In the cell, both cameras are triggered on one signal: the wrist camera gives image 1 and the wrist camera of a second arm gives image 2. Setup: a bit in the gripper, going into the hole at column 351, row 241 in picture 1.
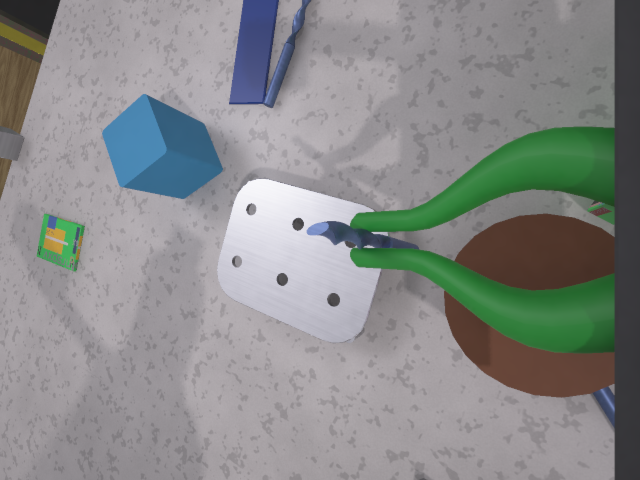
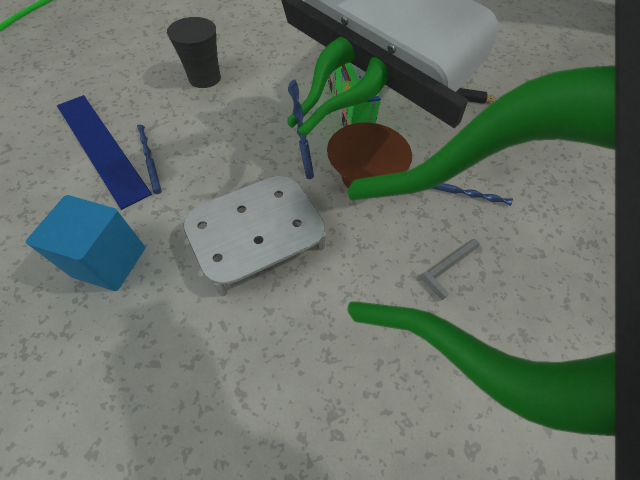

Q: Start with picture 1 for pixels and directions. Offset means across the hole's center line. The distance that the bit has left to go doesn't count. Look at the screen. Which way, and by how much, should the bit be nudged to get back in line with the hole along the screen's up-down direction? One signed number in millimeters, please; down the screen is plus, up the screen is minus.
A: -4.4 mm
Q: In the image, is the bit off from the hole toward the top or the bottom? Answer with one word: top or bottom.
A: bottom
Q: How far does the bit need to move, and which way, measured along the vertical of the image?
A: 4.4 mm toward the top
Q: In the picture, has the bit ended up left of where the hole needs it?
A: No
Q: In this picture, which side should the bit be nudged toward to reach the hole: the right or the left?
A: It should be nudged toward the left.
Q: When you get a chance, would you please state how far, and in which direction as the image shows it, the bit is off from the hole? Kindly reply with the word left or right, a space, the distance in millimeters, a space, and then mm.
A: right 25.6 mm
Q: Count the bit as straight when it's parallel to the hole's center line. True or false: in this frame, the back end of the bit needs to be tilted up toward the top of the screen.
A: False
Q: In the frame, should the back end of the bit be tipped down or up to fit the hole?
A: down
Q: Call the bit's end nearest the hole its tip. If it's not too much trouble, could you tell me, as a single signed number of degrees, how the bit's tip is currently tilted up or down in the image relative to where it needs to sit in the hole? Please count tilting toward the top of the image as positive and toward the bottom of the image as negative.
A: -3°
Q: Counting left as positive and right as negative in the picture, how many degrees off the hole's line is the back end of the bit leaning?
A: 8°
